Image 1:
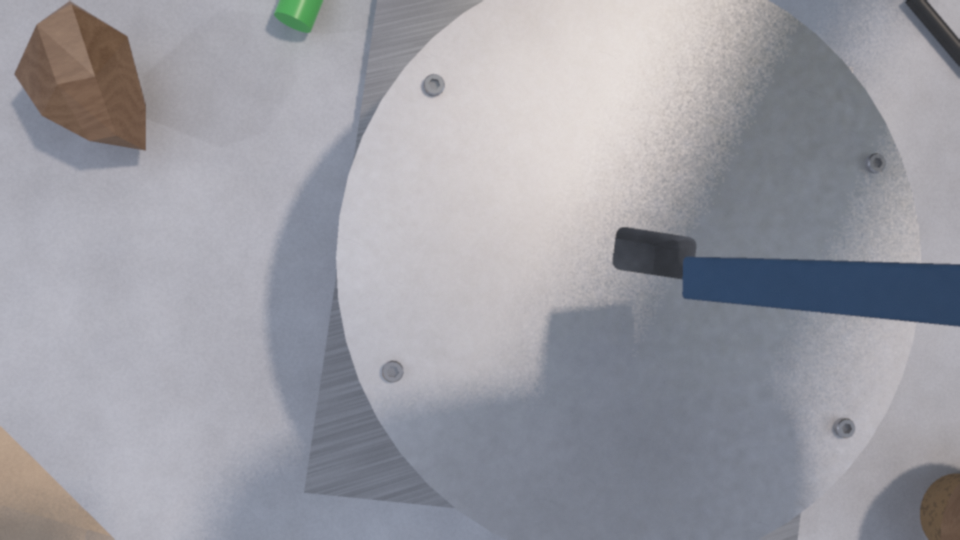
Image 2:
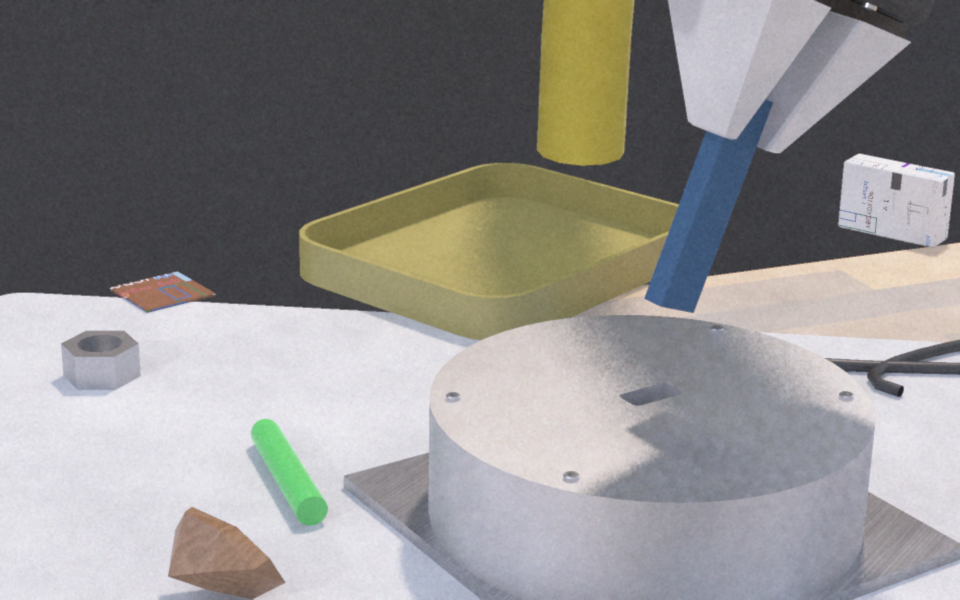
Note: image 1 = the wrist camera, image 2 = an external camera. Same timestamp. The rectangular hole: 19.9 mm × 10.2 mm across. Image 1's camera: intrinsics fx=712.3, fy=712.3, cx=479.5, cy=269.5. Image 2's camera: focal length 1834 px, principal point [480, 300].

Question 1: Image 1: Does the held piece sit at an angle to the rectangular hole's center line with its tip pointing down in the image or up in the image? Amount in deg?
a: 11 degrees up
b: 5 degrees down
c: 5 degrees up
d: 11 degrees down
c
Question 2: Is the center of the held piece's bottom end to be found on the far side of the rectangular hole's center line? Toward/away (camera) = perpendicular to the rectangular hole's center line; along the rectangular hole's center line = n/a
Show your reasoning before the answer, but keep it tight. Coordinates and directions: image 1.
Image 1: tip at [716, 277], rectangular hole at [654, 253]
Image 2: tip at [669, 305], rectangular hole at [650, 394]
Let g be the gap along the axis, d the offset away from image 1's camera, and s the offset downward in image 1
s ≈ 6.1 mm
In image 1 it looks 10.6 mm out along the axis: 0.37 g + 0.93 d - 0.05 s = 10.6
In image 2 it looks 27.9 mm out along the axis: 0.91 g + 0.33 d - 0.25 s = 27.9
Solving: g = 32.8 mm, d = -1.3 mm
Answer: no
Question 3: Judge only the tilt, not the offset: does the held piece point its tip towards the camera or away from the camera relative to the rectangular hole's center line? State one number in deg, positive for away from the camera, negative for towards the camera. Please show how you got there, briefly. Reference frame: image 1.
If it were straight, the held piece would be seen about 26° from end-on
It's seen about 48° from end-on
Its tail end leans 48 - 26 = 22° away from the camera, so its tip points towards the camera
Answer: -22
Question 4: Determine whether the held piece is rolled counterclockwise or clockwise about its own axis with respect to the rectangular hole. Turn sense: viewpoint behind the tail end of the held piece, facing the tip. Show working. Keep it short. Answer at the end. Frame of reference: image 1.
Across its tip, its midline runs from [716, 298] to [717, 257]
Matched to the rectangular hole, that would run from [714, 298] to [719, 257]
So it's rolled about 8° counterclockwise
Answer: counterclockwise
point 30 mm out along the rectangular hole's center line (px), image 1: [713, 245]
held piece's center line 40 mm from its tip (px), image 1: [940, 291]
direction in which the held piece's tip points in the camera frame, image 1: [-0.49, -0.04, 0.87]
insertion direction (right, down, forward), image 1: [-0.13, 0.03, 0.99]
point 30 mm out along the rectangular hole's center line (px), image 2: [655, 307]
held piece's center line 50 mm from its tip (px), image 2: [725, 155]
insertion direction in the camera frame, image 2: [-0.02, 0.93, 0.37]
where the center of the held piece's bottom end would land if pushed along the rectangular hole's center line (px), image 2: [663, 401]
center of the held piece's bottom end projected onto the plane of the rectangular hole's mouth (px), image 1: [652, 279]
